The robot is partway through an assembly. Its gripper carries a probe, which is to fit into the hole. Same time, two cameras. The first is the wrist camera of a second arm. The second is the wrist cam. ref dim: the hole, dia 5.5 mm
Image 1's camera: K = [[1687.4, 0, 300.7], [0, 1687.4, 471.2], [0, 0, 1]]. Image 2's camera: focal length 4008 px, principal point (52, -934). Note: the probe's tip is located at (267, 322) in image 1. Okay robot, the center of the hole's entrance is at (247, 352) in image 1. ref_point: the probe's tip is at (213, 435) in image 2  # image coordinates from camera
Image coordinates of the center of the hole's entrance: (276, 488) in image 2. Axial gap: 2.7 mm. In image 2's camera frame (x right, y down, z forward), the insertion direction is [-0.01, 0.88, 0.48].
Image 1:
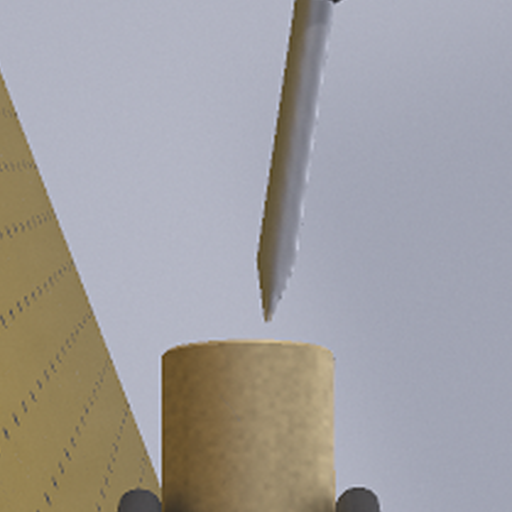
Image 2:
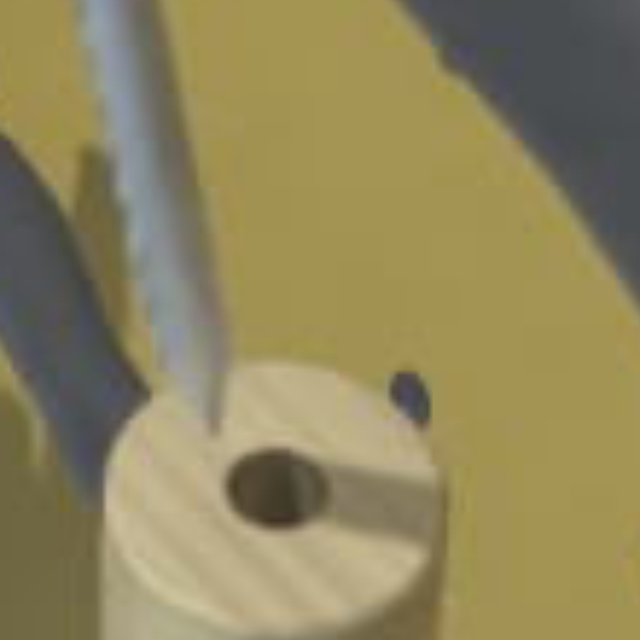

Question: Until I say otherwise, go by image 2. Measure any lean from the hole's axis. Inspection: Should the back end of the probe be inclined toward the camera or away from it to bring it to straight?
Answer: The back end should be inclined 2° away from the camera.

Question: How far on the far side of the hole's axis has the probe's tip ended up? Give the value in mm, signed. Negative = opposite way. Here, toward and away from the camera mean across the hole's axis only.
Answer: 1
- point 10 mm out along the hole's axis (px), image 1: (247, 258)
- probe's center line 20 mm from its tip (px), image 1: (295, 129)
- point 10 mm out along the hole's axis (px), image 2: (283, 349)
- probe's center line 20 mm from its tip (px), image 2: (152, 158)
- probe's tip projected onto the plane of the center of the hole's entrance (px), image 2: (211, 472)
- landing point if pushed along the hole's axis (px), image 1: (267, 348)

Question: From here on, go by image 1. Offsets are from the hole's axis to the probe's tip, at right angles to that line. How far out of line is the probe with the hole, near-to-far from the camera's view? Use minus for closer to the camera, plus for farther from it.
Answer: -3 mm
